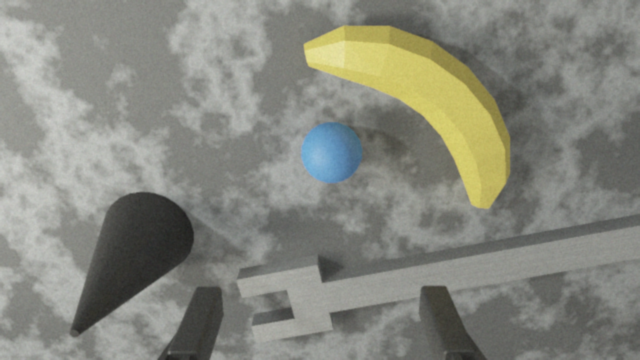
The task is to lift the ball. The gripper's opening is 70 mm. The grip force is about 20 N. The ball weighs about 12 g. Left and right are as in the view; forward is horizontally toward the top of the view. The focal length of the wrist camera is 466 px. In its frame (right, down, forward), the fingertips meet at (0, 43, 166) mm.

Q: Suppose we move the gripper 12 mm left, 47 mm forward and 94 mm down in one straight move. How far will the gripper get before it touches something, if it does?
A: All the way
